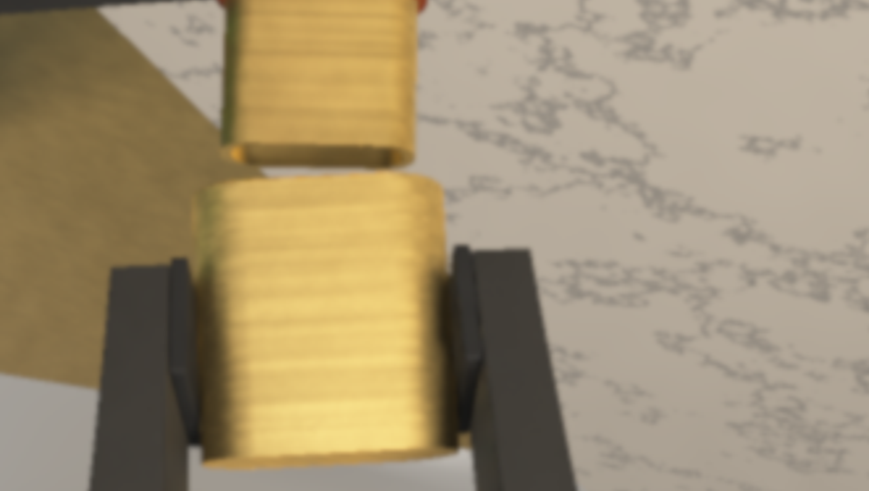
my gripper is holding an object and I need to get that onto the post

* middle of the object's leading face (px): x=317, y=195
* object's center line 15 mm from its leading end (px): x=324, y=328
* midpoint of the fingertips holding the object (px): x=322, y=294
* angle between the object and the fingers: 20°
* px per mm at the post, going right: 9.0
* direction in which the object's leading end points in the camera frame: [-0.05, -0.99, 0.12]
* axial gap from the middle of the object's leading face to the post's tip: 0.0045 m
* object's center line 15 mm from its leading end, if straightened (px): x=313, y=329
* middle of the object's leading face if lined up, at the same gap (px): x=316, y=195
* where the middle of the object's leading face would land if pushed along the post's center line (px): x=318, y=156
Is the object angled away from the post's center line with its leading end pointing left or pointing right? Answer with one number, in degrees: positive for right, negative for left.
-4
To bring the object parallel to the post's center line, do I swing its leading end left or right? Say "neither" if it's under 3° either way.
right
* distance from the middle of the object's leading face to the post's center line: 0.0001 m
